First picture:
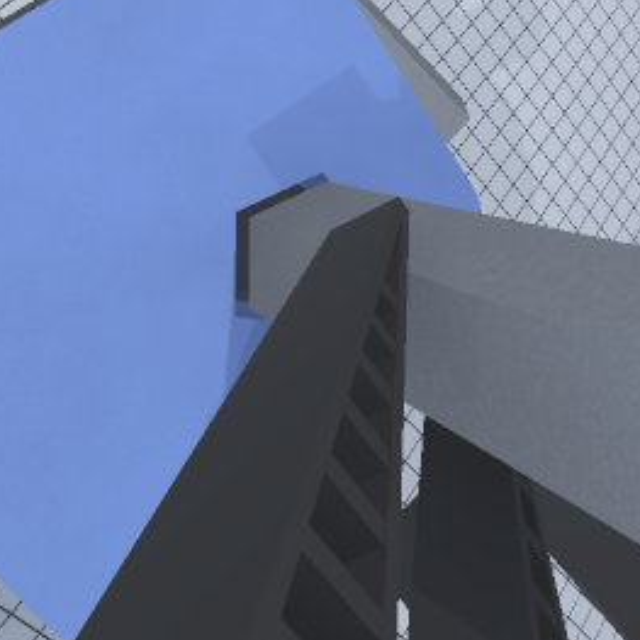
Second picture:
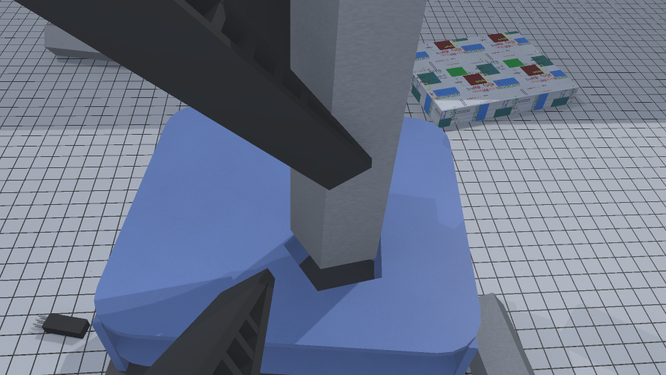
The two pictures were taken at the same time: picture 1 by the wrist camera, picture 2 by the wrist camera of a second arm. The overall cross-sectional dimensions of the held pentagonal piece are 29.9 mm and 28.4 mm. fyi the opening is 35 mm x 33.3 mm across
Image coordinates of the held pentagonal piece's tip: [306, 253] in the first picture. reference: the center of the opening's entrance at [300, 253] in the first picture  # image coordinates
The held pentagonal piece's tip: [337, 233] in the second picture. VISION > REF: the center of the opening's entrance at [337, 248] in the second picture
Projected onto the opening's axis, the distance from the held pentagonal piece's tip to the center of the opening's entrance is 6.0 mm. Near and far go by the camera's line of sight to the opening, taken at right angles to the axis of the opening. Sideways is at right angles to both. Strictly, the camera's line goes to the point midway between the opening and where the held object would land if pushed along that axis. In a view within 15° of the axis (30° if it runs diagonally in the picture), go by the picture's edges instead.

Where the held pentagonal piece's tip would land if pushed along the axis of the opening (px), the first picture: [294, 249]

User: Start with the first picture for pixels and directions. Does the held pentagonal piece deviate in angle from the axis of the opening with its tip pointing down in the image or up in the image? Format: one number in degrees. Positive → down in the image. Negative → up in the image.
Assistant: +0.4
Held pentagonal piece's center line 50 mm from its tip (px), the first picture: [437, 304]

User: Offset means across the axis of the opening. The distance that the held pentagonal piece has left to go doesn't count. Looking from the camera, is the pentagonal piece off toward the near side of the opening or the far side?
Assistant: Near side
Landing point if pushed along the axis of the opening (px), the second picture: [336, 244]
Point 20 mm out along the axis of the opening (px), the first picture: [341, 270]
